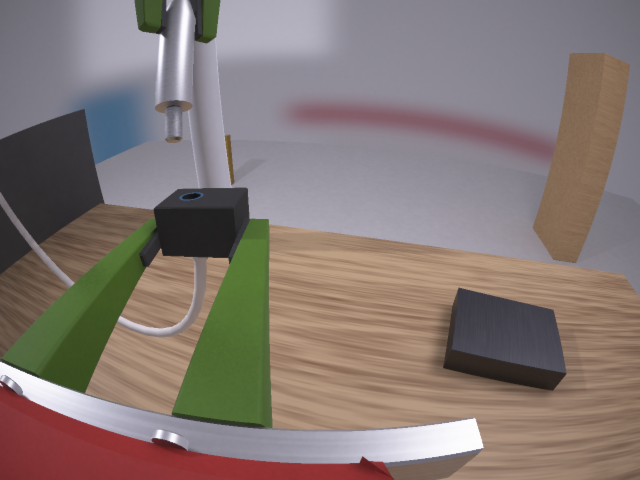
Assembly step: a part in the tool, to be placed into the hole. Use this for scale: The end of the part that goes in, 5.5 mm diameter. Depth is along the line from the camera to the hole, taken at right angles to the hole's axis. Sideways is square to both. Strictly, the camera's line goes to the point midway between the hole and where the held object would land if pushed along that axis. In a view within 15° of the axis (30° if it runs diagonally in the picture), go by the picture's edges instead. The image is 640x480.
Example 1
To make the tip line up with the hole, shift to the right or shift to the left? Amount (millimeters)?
Right, 4 mm
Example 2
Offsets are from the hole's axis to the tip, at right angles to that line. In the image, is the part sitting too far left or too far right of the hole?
Left
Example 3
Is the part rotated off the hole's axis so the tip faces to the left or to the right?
Left
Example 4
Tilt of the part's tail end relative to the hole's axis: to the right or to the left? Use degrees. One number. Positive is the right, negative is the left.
3
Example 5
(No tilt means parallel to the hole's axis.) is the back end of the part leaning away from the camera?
yes
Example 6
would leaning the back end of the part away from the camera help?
no
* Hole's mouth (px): [191, 196]
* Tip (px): [173, 141]
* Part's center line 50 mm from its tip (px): [179, 6]
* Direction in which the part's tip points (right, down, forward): [0.08, 0.99, 0.10]
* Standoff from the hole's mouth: 17 mm
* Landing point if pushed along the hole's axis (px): [180, 196]
